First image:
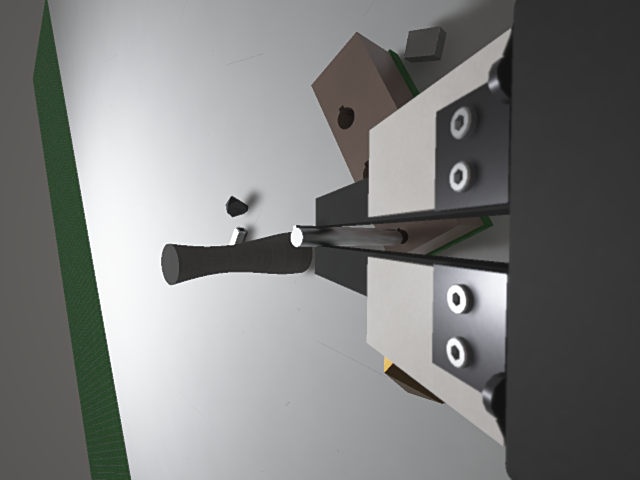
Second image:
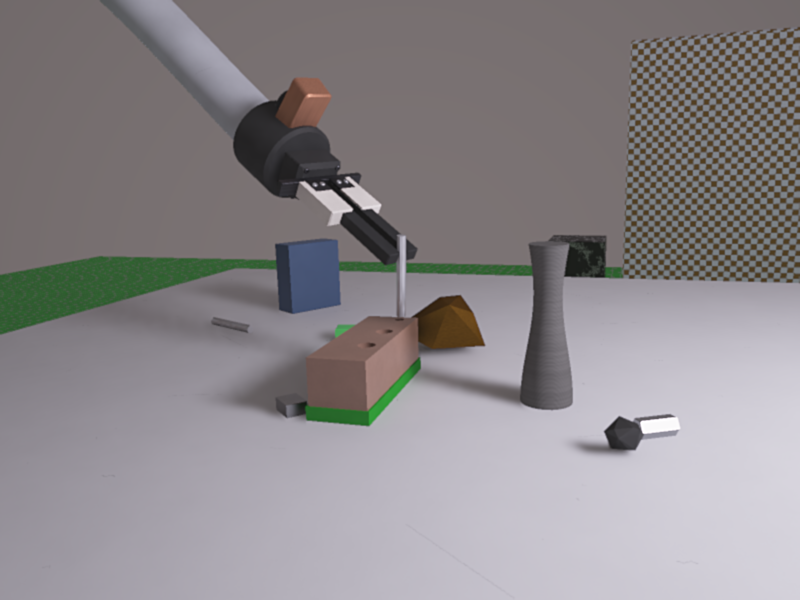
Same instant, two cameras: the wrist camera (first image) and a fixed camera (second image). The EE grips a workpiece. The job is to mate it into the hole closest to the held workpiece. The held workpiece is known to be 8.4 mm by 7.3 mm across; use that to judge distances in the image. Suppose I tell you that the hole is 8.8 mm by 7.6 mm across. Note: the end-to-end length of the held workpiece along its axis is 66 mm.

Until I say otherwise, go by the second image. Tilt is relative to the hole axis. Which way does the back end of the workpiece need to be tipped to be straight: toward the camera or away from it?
The back end needs to be tipped away from the camera.
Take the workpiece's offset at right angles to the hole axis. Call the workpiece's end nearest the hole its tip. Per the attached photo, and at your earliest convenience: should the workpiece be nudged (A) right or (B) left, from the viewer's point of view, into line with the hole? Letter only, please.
B
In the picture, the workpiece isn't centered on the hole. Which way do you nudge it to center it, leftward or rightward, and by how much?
Leftward, 1 mm
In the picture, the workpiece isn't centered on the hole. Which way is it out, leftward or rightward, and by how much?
Rightward, 1 mm
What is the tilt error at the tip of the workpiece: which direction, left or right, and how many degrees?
Left, 2°
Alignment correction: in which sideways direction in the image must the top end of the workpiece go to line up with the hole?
Left
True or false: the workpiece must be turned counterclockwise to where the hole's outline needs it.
True
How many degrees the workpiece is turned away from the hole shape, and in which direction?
8° clockwise
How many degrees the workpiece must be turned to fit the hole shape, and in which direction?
8° counterclockwise
